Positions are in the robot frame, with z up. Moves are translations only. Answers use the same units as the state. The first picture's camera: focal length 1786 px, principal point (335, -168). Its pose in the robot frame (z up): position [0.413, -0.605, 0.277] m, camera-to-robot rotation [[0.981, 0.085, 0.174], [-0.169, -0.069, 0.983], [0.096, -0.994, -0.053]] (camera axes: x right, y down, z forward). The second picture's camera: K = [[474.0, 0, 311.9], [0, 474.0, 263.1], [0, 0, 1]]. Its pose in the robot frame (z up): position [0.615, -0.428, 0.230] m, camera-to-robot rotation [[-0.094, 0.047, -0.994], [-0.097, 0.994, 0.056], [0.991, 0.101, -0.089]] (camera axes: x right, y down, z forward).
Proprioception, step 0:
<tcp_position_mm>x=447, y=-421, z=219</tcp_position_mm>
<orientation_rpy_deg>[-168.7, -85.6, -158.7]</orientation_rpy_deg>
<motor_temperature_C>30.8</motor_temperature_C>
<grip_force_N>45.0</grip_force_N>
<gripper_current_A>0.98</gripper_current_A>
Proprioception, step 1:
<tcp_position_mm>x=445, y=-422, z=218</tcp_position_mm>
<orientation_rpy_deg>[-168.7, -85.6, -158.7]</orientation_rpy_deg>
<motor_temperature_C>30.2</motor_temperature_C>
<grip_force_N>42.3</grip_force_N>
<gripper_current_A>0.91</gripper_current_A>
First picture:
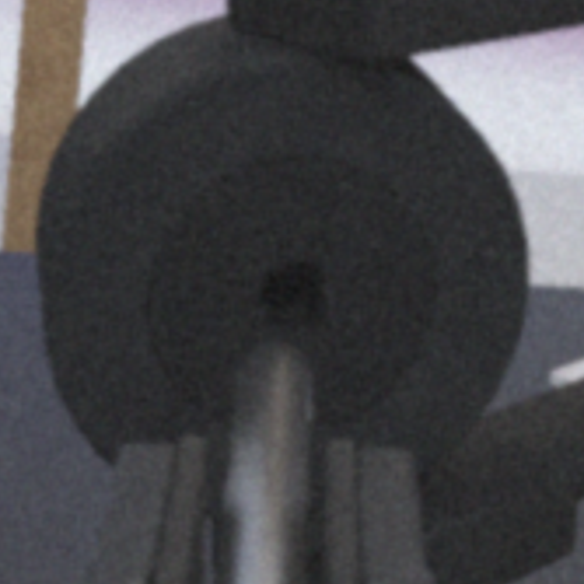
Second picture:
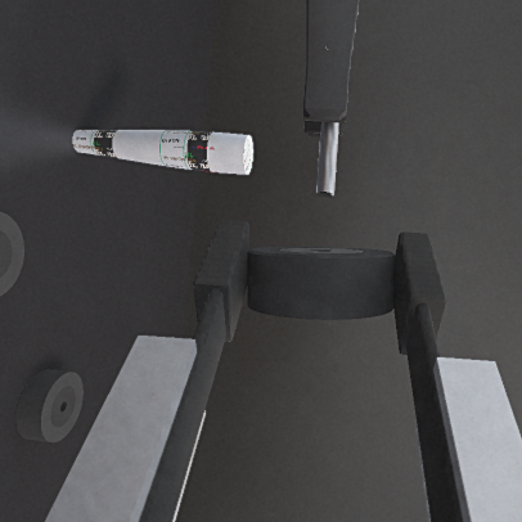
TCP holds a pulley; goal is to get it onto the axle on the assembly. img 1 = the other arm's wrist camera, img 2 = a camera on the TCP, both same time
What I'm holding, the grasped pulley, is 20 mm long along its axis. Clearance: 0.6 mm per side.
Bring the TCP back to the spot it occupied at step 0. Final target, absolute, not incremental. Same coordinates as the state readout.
x=447, y=-421, z=219

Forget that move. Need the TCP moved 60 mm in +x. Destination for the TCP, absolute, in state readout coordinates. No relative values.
x=505, y=-422, z=218

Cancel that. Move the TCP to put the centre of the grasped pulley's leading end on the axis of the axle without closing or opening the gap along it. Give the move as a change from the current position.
x=-1, y=0, z=0
